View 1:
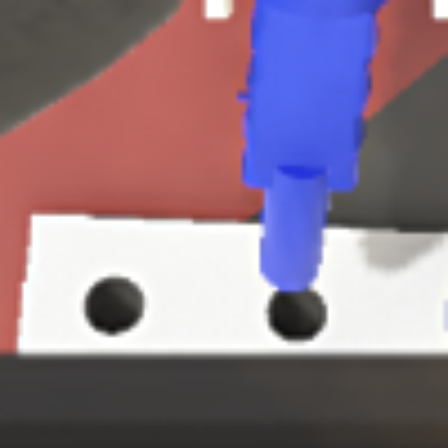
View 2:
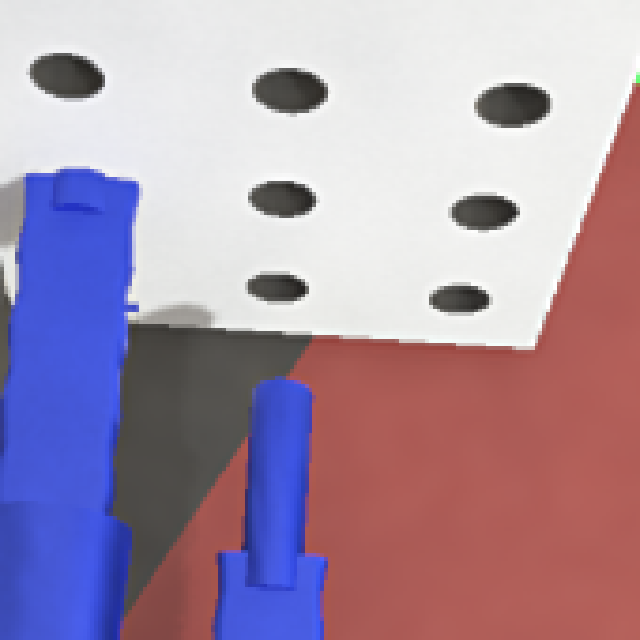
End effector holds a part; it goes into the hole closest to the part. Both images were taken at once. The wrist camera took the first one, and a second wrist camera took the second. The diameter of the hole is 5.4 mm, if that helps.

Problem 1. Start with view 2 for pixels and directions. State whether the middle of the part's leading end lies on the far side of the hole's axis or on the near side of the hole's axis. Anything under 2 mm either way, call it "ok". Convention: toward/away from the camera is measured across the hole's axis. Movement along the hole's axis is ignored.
ok
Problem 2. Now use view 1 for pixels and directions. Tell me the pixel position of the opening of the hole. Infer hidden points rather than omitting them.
(296, 313)
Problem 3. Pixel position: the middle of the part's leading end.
(290, 263)
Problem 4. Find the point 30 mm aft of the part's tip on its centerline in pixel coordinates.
(311, 60)
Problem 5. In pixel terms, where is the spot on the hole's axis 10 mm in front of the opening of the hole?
(303, 255)
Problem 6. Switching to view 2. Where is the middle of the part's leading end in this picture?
(283, 392)
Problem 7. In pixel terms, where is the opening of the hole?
(277, 288)
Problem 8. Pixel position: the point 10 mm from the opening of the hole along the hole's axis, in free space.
(270, 396)
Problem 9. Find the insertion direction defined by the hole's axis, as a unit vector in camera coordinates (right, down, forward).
[0.07, -0.97, 0.22]
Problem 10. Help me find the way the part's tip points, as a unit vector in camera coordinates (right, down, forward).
[0.07, -0.97, 0.22]
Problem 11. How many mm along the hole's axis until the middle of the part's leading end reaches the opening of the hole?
9.9 mm
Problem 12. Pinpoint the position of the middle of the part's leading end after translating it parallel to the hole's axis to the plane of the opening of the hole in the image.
(290, 284)
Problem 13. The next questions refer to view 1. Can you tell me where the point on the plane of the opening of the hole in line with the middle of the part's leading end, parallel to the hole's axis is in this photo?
(284, 320)
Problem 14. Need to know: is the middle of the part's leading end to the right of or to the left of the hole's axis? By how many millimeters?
left, 1.0 mm
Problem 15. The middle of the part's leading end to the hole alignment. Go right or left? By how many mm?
right, 1.0 mm
